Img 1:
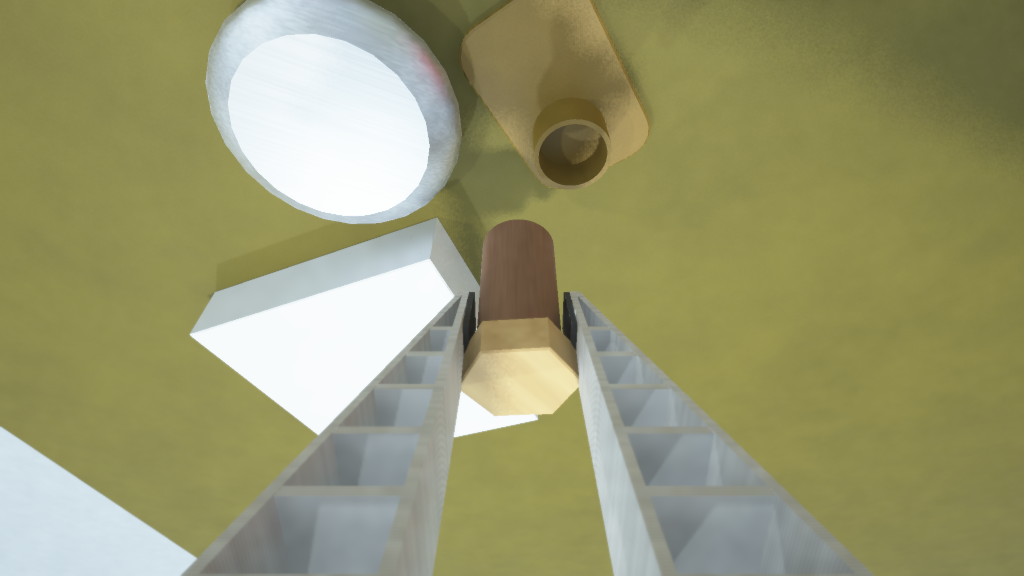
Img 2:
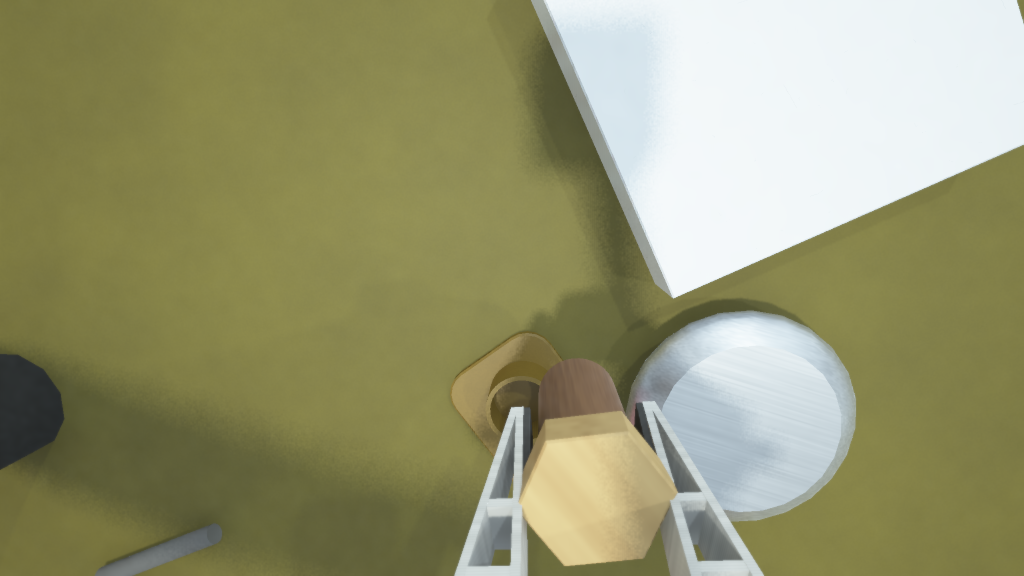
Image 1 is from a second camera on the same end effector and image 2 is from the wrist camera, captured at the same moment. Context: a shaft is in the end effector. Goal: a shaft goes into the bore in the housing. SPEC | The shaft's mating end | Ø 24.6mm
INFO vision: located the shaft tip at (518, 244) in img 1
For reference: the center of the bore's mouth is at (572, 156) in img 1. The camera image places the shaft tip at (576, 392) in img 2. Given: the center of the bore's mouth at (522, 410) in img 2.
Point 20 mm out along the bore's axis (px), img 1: (577, 186)
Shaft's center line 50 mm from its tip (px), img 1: (519, 357)
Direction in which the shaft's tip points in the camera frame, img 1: [0.00, -0.70, 0.72]
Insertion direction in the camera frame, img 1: [0.00, -0.70, 0.72]
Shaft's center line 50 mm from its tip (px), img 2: (591, 477)
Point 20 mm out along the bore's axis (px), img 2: (520, 435)
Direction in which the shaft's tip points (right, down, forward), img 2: [0.05, -0.19, 0.98]
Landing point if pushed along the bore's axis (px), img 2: (571, 363)
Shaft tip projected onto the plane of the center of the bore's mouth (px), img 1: (517, 198)

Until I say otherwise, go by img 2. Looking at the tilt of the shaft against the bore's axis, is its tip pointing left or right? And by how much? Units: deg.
0°

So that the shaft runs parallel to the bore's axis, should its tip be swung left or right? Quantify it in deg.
0°

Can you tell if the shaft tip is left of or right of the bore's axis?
Right

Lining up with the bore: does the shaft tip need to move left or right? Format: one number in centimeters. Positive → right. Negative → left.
-1.94

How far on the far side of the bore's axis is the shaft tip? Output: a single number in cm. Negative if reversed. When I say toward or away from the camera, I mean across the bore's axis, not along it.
-1.89

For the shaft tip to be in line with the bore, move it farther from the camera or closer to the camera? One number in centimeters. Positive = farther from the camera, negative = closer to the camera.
+1.89

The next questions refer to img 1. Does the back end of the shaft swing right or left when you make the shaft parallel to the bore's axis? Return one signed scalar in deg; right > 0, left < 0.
0

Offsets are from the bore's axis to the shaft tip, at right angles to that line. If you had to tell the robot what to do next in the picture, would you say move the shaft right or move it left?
I'd say move it right.
